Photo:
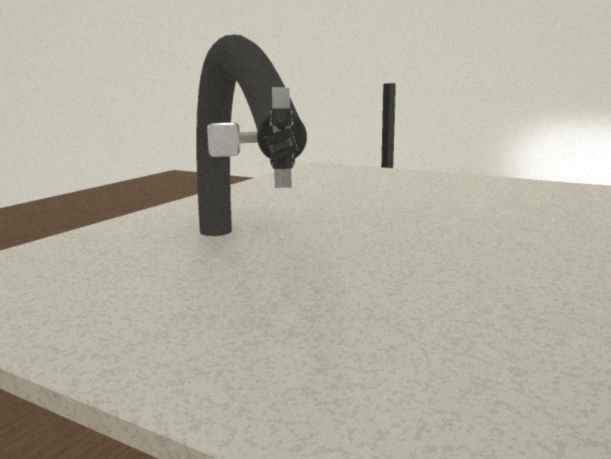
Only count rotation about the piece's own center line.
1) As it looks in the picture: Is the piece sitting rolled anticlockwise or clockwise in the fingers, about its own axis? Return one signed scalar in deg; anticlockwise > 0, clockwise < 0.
19.3
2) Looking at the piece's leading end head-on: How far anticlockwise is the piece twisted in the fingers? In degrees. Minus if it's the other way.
19.3
